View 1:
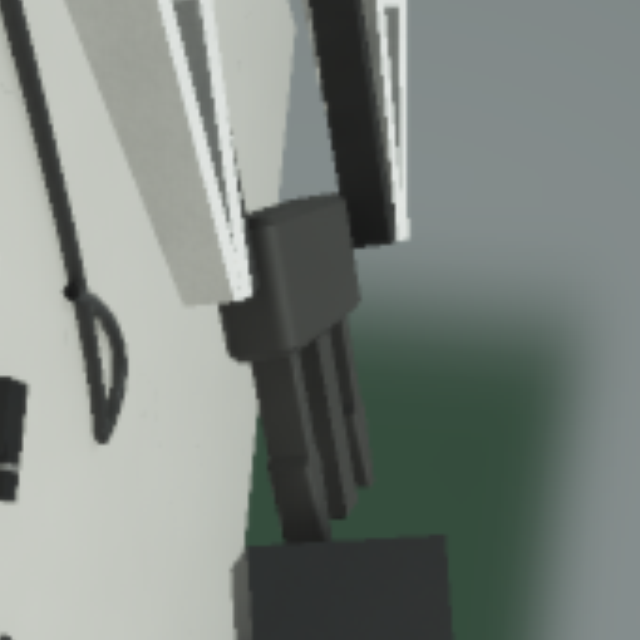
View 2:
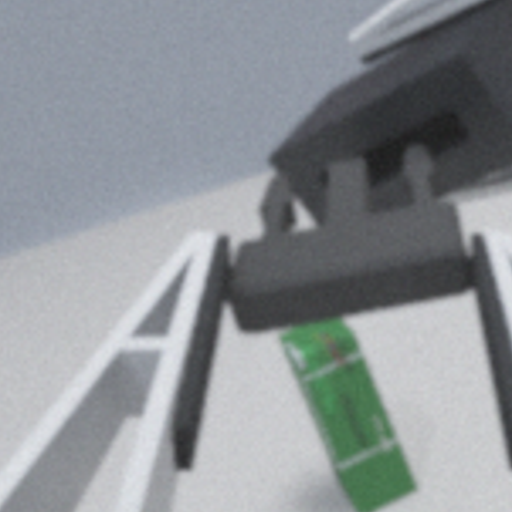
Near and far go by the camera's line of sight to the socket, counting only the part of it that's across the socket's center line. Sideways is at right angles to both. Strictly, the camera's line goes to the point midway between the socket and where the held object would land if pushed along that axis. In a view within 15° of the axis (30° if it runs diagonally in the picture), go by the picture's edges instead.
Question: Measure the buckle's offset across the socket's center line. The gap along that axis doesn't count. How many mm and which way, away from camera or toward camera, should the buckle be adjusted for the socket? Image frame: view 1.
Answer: 5.1 mm toward the camera.
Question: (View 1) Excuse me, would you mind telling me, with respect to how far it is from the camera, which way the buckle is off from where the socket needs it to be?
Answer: Too far from the camera
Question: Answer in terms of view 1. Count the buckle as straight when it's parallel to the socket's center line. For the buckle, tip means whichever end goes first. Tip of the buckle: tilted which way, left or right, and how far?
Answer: 6° to the right
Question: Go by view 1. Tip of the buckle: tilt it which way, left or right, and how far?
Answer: 6° to the left
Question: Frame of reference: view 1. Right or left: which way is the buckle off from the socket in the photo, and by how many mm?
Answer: Right, 1.7 mm
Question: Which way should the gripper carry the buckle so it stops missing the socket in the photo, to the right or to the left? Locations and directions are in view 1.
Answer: It should carry it to the left.
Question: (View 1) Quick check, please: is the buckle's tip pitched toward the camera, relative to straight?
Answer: No
